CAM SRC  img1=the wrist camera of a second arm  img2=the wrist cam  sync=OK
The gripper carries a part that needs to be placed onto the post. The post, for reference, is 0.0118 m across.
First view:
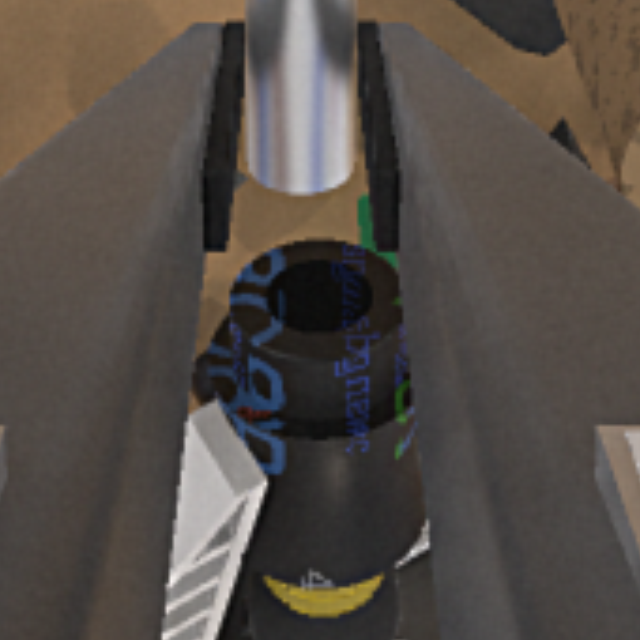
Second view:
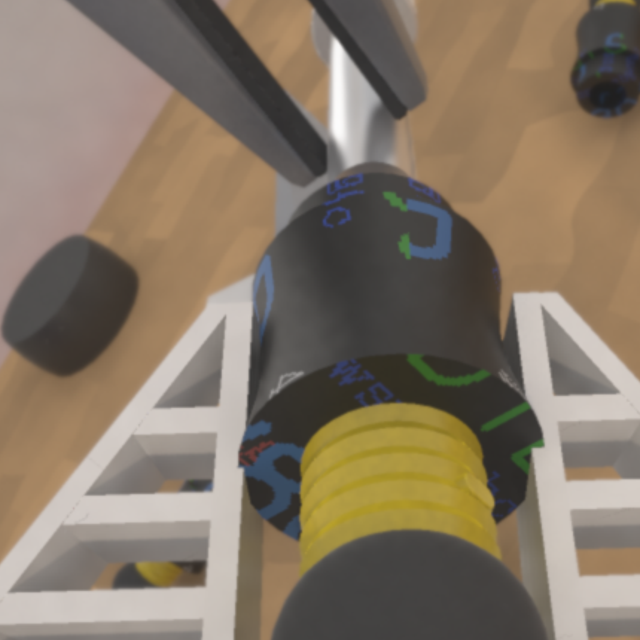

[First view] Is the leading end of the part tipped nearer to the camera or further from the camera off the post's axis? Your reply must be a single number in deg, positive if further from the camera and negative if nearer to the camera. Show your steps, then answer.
Leading end at (318, 295)
50 mm back along its center line: (324, 608)
If it were straight, that would be at (316, 613)
The difference has a component of 4.9 px further from the camera
At about 6.85 px/mm, that's 4.9 / 6.85 = 0.7 mm
Its back end leans asin(0.7 / 50) = 1° that way, so its leading end points nearer to the camera
Answer: -1
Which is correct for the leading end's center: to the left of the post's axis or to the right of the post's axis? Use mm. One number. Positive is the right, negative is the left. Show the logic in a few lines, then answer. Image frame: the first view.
Leading end at (318, 295), post at (301, 161)
Gap along the axis ≈ 15.9 mm
Pushed straight on, it lands at (319, 178)
Its miss has a component of 18.3 px to the right
Scale that way ≈ 9.18 px/mm
Offset = 18.3 / 9.18 = 2.0 mm
Answer: 2.0
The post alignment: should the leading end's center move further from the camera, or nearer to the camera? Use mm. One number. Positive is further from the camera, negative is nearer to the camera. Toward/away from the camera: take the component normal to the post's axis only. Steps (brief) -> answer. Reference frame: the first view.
The first view: leading end at (318, 295), post at (301, 161)
The second view: leading end at (373, 252), post at (373, 203)
Let g be the gap along the axis, d the offset away from the first view's camera, and s the offset to the right in the first view
s ≈ 2.0 mm
In the first view it looks 14.8 mm out along the axis: 0.82 g - 0.58 d = 14.8
In the second view it looks 5.3 mm out along the axis: 0.53 g + 0.69 d - 0.5 s = 5.3
Solving: g = 15.9 mm, d = -3.1 mm
Answer: 3.1
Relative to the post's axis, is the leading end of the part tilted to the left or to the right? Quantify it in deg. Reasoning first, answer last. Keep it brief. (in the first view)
Leading end at (318, 295)
50 mm back along its center line: (324, 608)
If it were straight, that would be at (316, 613)
The difference has a component of 7.5 px to the right
At about 7.96 px/mm, that's 7.5 / 7.96 = 0.9 mm
Its back end leans asin(0.9 / 50) = 1° that way, so its leading end points to the left
Answer: Left, 1 degree
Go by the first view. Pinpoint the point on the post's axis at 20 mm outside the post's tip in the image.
(301, 305)
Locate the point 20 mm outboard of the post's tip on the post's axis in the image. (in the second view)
(378, 302)
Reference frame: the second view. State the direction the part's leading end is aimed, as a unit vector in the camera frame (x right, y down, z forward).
[-0.05, -0.67, 0.74]
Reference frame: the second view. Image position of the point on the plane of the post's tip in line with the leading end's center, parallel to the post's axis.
(369, 177)
